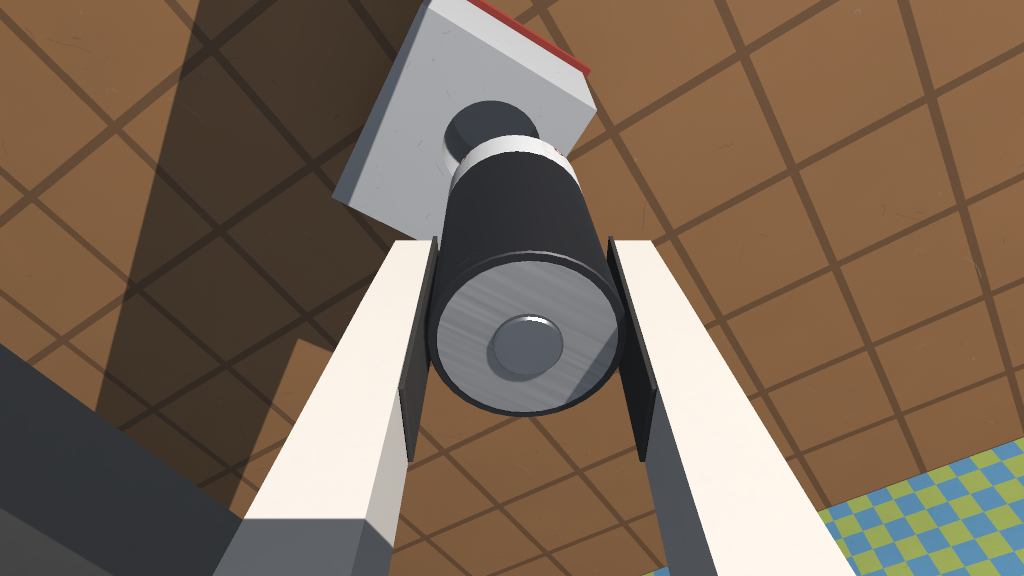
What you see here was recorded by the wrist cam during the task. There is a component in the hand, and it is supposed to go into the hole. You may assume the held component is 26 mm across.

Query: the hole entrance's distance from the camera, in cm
18.0 cm

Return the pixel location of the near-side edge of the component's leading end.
(517, 134)

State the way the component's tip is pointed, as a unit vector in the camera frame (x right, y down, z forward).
[-0.03, -0.49, 0.87]

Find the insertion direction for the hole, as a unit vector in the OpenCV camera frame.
[0.00, -0.54, 0.84]

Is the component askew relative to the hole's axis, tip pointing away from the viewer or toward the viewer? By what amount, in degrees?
3° away

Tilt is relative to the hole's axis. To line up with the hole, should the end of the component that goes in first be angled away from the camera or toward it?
toward

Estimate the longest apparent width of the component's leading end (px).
130

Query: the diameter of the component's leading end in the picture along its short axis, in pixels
122

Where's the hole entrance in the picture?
(491, 149)

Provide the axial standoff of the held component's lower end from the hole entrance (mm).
55.8

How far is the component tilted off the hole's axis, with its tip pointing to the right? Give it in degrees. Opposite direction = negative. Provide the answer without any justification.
-2

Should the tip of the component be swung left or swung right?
It should be swung right.

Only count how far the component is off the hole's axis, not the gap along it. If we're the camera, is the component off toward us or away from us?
toward us

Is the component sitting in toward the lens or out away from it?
in

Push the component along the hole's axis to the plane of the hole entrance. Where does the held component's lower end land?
(513, 115)

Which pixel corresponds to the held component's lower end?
(514, 199)
